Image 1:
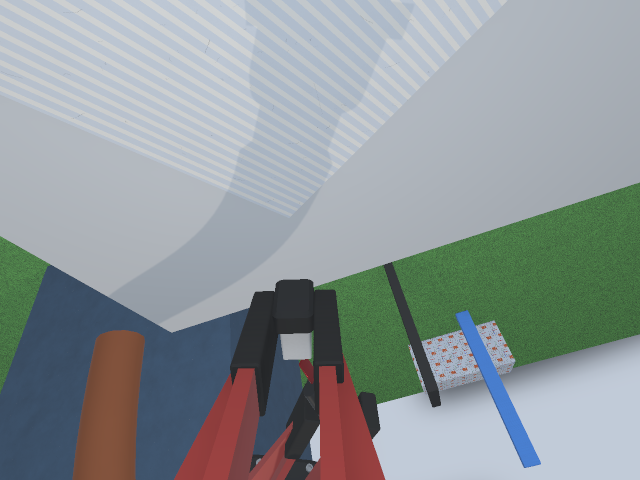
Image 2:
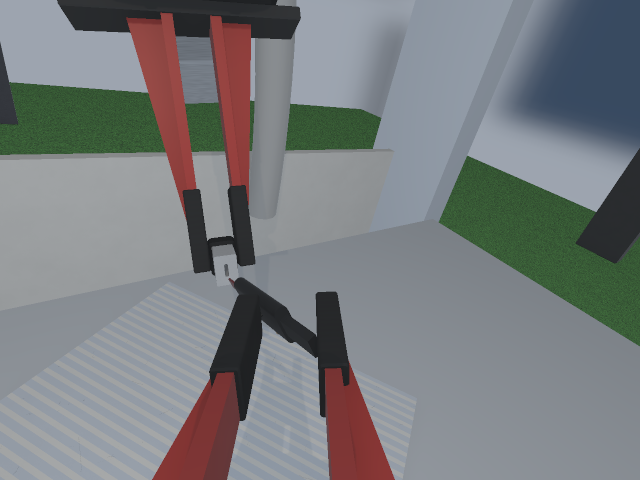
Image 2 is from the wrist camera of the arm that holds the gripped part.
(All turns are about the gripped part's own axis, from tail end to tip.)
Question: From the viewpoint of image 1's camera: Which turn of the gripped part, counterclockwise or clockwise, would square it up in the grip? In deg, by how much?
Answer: 22° counterclockwise
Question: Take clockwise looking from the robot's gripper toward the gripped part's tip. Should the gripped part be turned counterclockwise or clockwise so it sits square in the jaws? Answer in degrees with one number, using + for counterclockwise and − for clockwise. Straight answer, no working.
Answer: -22
